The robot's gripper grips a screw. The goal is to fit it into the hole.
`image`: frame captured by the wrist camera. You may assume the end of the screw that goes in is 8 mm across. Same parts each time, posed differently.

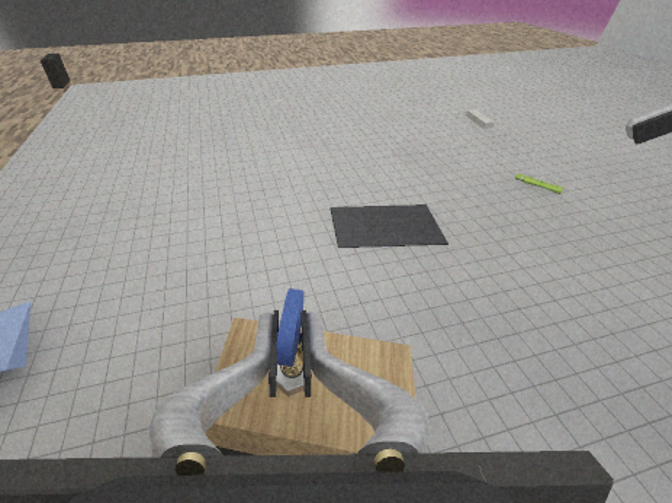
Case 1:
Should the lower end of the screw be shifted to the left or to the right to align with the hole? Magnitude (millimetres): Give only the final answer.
left, 0.1 mm
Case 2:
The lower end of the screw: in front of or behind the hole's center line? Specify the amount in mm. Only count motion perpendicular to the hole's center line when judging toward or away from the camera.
0.0 mm

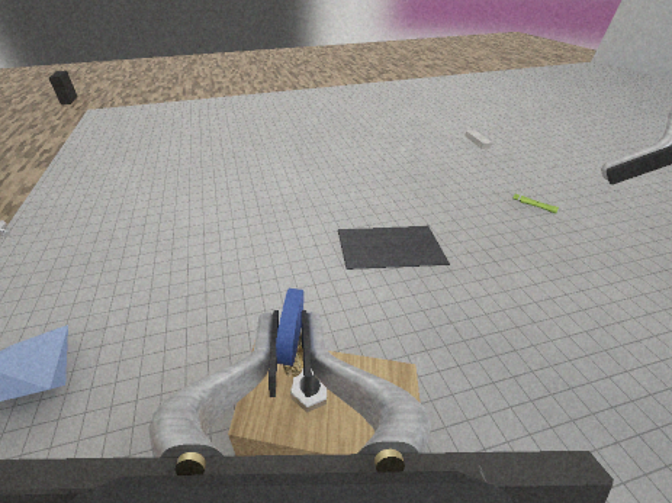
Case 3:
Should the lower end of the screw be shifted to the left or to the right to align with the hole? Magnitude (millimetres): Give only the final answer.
right, 6.7 mm
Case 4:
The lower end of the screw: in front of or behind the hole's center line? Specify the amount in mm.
in front, 3.3 mm

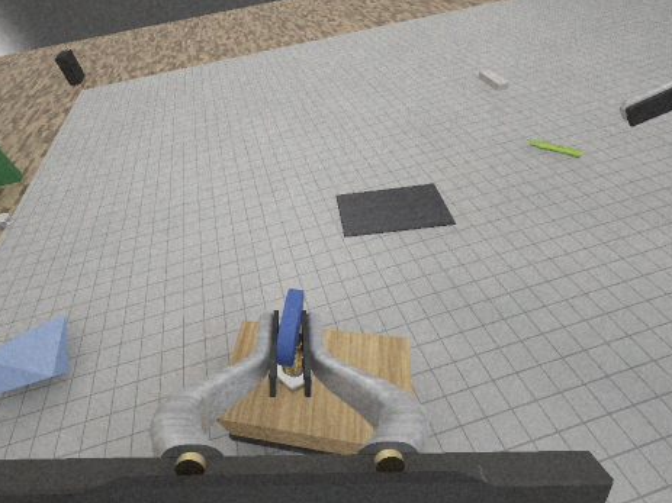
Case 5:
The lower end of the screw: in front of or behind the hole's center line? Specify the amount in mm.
in front, 3.8 mm

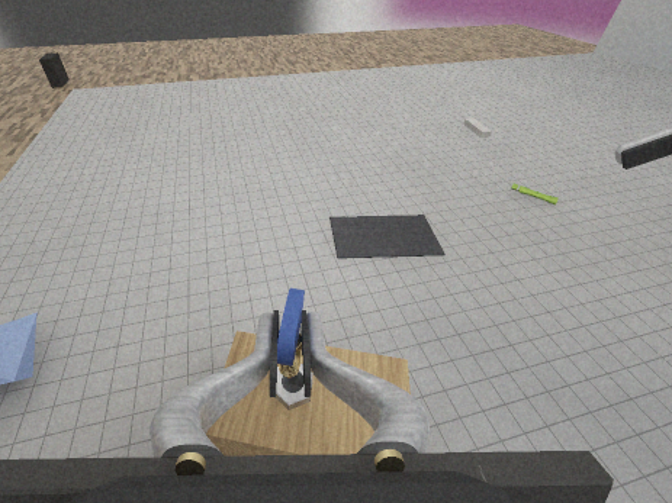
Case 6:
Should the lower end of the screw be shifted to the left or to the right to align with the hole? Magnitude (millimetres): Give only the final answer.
right, 1.4 mm
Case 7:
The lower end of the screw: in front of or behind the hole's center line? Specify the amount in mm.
behind, 0.9 mm

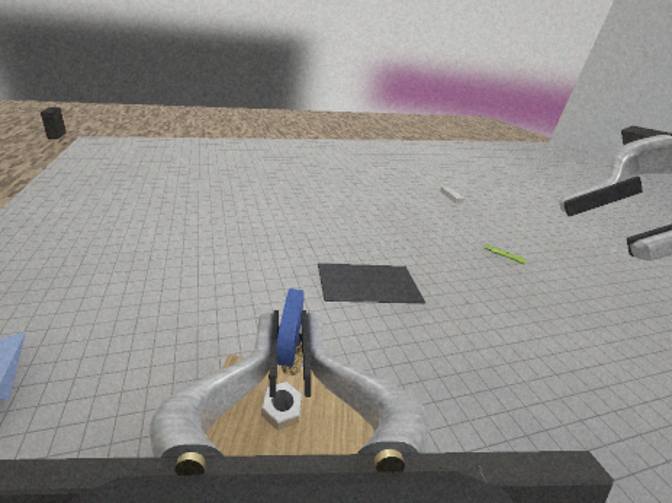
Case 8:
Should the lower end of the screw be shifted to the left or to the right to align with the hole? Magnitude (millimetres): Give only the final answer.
left, 1.7 mm
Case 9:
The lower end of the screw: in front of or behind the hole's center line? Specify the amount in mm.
behind, 1.1 mm

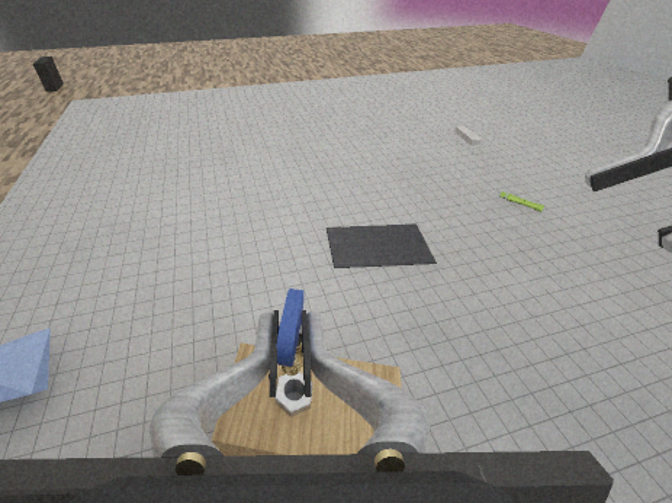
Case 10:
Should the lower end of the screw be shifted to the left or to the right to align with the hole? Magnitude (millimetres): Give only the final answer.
right, 1.1 mm
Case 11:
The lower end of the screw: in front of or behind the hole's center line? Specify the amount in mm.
in front, 0.8 mm

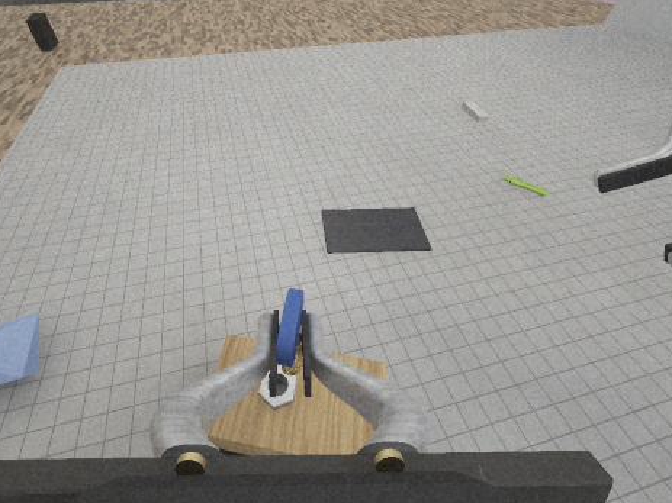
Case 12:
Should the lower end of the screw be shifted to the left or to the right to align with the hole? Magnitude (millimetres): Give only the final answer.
left, 5.5 mm
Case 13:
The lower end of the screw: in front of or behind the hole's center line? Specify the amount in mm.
in front, 0.4 mm
